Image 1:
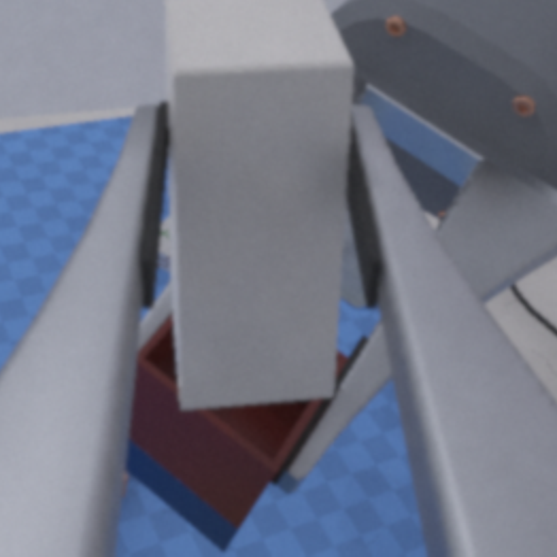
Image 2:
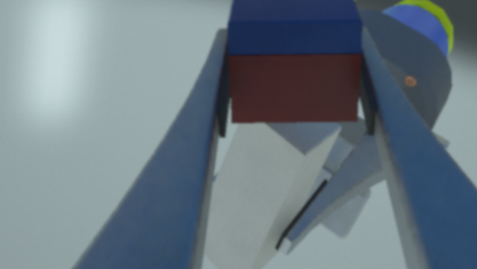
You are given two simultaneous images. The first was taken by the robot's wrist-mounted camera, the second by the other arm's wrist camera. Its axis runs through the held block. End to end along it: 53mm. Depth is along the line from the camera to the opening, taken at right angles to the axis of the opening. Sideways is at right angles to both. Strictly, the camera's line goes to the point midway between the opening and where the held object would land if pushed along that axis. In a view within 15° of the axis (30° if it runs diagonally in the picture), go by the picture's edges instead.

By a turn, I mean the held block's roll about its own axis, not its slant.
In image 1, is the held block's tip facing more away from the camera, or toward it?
Away
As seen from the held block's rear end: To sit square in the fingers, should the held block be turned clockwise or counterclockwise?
Clockwise
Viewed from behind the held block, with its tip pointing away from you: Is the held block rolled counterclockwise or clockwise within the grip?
Counterclockwise
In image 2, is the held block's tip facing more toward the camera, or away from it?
Toward
